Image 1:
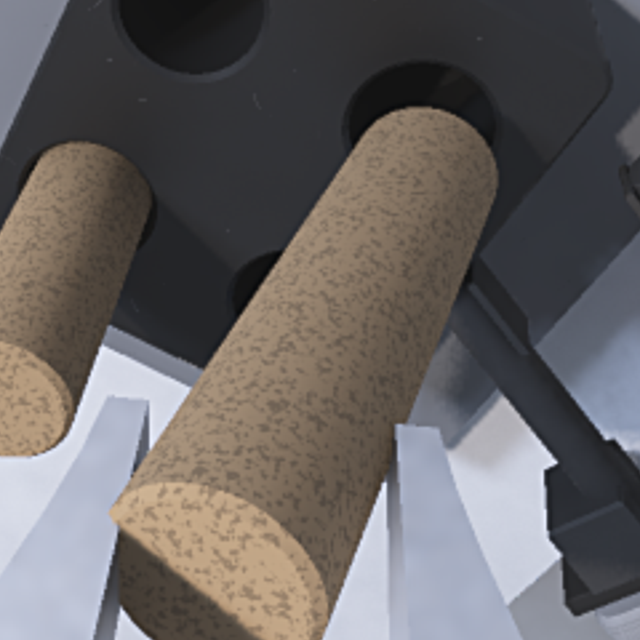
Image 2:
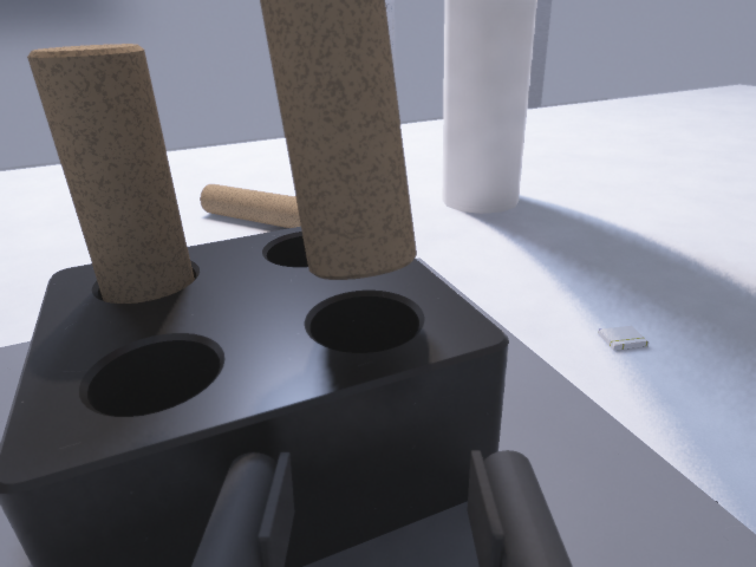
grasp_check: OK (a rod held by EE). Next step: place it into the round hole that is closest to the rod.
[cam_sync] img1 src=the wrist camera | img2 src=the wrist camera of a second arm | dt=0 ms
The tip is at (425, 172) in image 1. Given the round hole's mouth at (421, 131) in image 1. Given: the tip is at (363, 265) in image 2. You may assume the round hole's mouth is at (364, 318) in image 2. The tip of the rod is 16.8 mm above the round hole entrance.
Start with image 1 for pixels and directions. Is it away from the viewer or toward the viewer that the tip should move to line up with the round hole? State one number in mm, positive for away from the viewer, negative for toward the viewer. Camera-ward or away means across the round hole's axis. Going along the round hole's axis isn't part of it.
0
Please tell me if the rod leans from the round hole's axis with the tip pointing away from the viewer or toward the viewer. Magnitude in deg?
away, 6.3°
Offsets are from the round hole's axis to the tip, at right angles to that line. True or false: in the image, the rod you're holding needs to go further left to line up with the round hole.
True
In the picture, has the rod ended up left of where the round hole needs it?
No
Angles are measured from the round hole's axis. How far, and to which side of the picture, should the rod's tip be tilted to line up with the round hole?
12.1° to the left
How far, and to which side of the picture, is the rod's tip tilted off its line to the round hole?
12.1° to the right
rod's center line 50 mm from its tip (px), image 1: (362, 292)
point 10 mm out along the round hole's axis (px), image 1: (421, 155)
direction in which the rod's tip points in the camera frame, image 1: [0.38, -0.43, 0.82]
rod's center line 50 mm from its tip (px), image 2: (333, 66)
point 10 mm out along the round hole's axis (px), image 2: (362, 287)
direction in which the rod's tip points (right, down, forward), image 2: [0.14, 0.95, 0.26]
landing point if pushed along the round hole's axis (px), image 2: (366, 319)
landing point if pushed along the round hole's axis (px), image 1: (425, 132)
